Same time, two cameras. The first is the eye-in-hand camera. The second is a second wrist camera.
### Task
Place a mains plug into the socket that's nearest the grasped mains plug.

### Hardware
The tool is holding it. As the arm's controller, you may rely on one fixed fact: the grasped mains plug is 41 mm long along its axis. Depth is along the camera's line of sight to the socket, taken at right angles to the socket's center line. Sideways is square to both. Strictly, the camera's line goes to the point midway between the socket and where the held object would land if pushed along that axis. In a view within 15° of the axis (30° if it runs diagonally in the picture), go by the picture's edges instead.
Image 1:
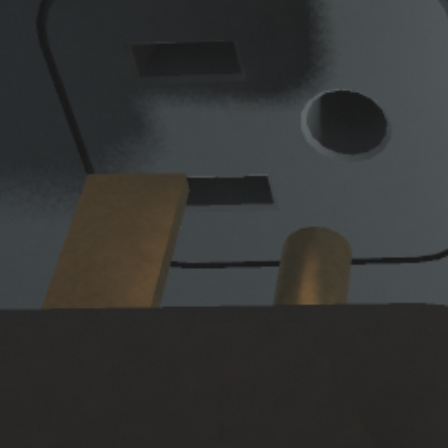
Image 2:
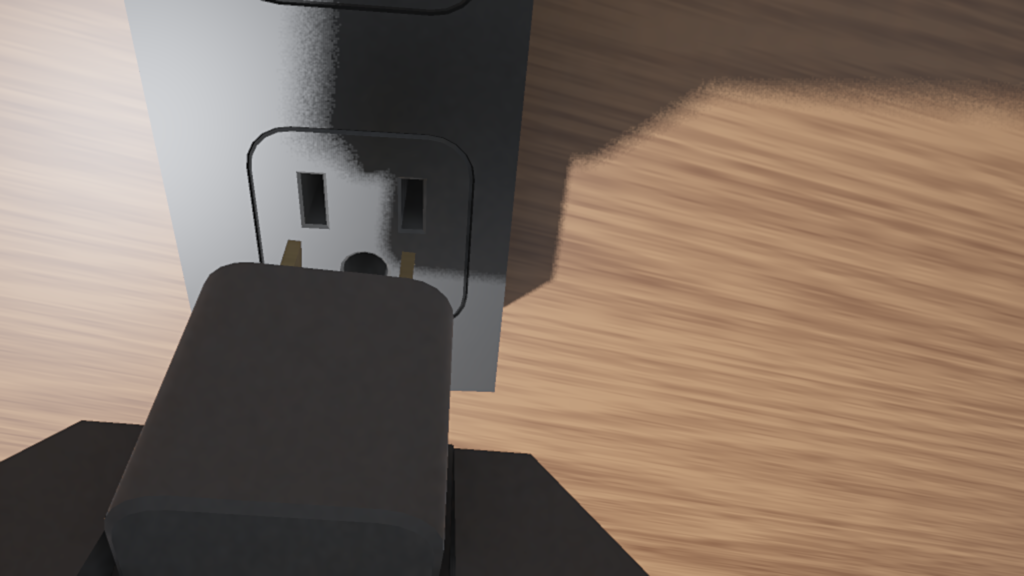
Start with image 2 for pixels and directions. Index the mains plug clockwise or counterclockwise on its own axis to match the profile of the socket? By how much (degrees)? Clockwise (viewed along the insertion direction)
4° counterclockwise
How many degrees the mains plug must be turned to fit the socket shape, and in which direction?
4° counterclockwise
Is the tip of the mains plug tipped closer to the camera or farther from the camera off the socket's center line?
Closer
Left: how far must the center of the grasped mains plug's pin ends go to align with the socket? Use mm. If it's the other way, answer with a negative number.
0.0
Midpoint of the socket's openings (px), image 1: [270, 128]
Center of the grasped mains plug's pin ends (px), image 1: [232, 249]
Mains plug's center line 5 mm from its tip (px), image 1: [221, 299]
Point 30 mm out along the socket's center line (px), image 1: [179, 433]
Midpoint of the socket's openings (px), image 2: [364, 236]
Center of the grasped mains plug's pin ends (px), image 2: [351, 298]
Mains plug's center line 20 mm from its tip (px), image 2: [325, 430]
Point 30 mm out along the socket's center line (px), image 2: [330, 397]
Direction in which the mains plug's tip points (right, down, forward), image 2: [-0.03, -0.65, 0.76]
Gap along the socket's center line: 13.6 mm
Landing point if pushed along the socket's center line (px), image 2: [364, 235]
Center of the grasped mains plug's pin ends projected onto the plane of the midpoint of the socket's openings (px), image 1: [268, 128]
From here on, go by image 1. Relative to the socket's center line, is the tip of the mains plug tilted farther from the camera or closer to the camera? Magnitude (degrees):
1° farther
